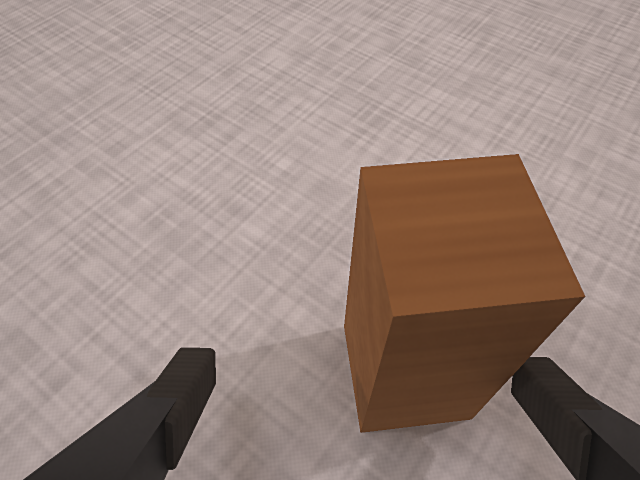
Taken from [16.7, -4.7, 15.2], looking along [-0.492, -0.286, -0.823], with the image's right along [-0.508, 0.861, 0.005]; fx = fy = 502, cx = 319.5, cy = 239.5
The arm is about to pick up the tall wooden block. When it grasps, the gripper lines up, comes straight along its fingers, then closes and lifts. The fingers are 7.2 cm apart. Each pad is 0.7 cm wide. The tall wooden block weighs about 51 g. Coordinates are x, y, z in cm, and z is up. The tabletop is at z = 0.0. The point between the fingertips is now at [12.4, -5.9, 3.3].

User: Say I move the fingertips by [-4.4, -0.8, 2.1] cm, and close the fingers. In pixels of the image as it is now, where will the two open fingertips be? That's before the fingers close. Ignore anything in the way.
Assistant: [282, 182] and [564, 188]

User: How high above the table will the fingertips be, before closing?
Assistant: 5.4 cm

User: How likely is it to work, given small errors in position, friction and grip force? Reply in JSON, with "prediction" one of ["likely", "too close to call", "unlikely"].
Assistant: {"prediction": "likely"}

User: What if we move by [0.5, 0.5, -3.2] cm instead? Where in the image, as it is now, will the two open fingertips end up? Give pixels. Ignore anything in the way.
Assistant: [237, 429] and [487, 436]

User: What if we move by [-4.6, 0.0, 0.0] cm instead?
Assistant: [312, 235] and [562, 241]
